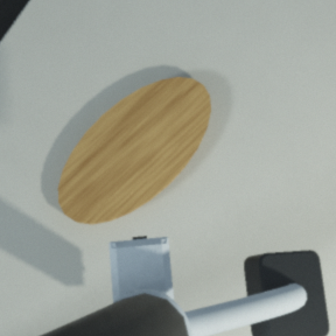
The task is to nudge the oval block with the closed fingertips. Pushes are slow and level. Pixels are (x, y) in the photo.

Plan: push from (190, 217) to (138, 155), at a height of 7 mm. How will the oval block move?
It slides along with almost no turn.
